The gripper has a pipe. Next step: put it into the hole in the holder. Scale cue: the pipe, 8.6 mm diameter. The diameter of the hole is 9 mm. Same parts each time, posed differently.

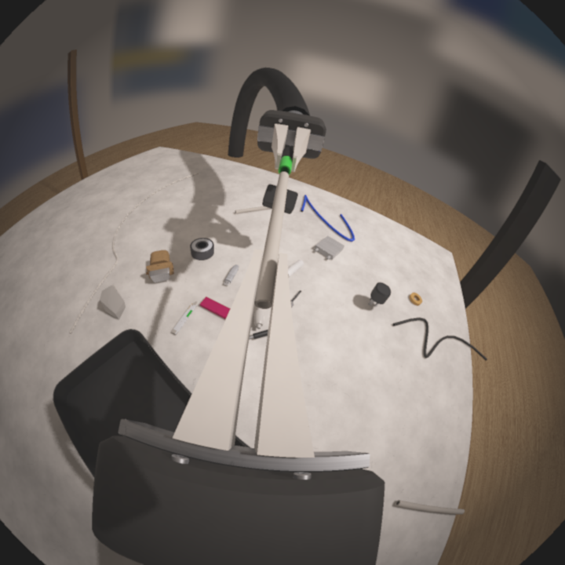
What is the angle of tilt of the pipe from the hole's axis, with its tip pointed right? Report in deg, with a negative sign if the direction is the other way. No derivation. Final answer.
0
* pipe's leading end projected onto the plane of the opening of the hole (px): [284, 171]

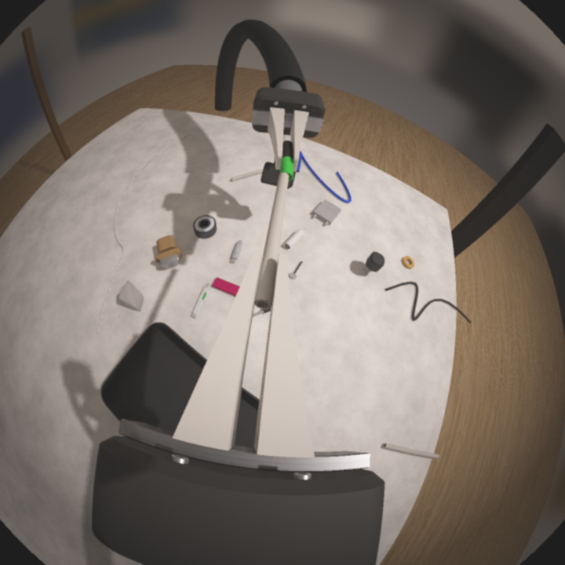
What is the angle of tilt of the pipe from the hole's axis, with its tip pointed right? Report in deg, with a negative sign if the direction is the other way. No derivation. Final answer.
+3
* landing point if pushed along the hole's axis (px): [284, 171]

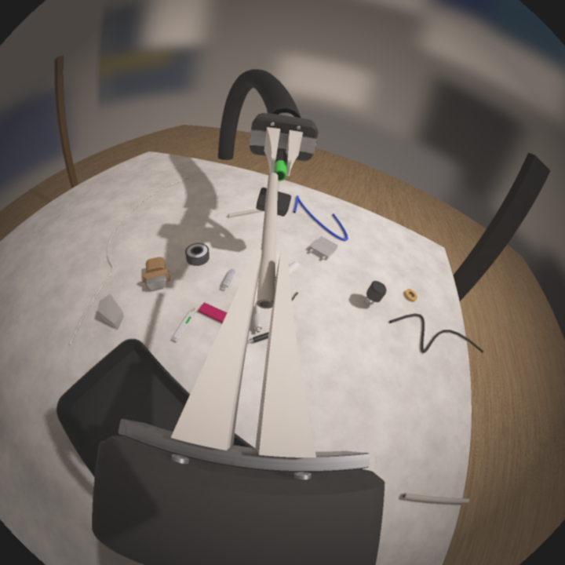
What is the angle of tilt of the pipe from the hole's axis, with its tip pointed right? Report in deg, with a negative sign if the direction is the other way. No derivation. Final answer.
-2
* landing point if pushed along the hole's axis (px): [273, 172]

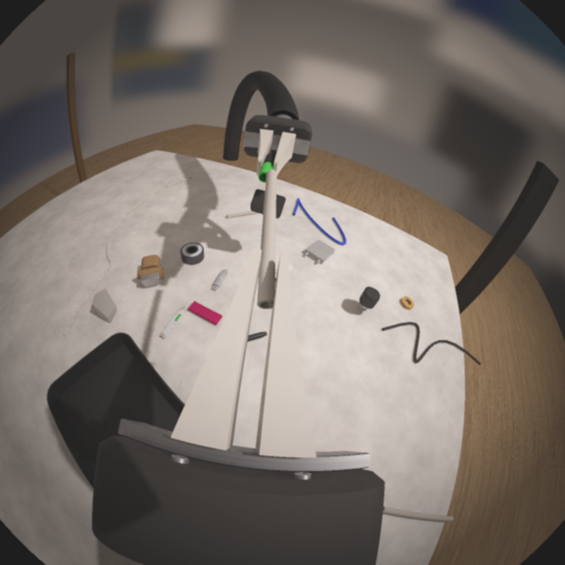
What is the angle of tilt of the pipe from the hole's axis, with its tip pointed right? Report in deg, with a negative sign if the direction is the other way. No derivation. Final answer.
-6
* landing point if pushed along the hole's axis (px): [272, 170]

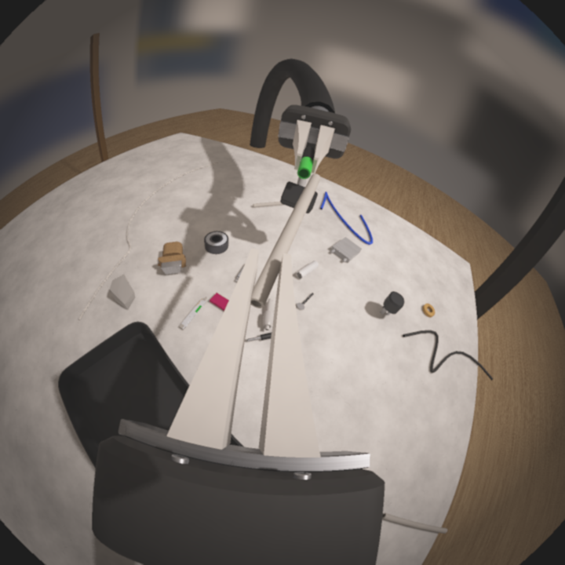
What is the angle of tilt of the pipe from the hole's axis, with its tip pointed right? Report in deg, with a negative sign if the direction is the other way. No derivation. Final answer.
+8
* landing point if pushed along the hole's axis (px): [315, 177]

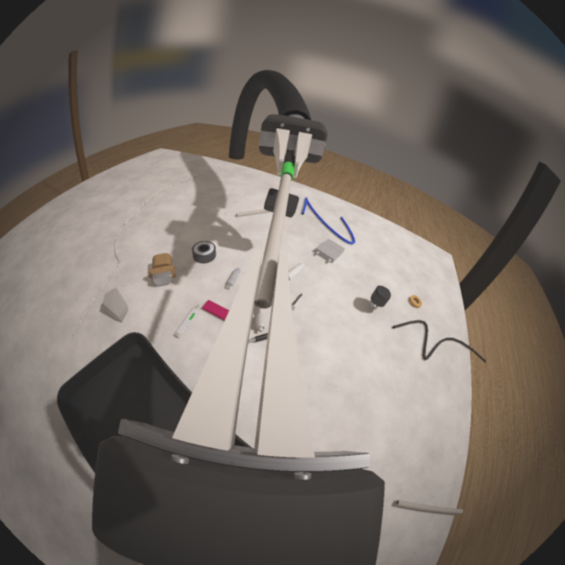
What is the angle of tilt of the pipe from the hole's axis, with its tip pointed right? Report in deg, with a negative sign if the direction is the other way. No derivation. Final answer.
+1
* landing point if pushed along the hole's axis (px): [287, 173]

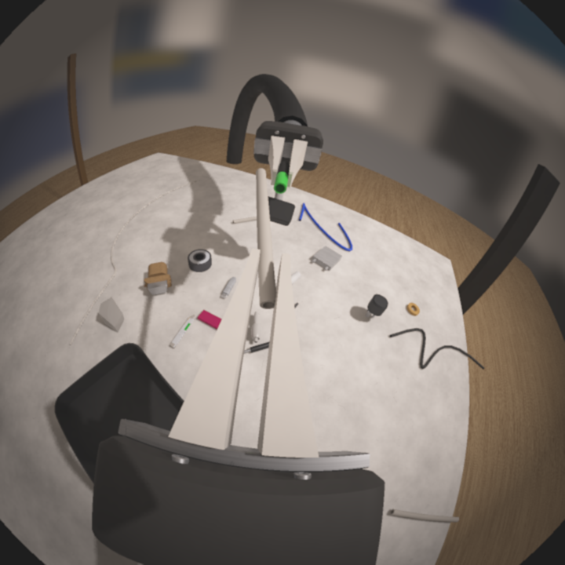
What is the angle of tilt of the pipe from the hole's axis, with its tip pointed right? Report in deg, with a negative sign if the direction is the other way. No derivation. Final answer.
-10
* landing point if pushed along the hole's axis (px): [260, 172]

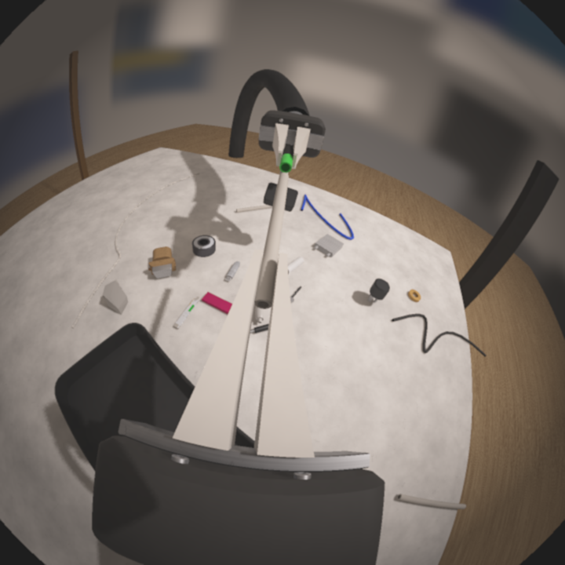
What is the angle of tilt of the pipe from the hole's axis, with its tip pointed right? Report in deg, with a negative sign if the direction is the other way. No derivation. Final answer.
0
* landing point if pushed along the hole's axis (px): [285, 167]
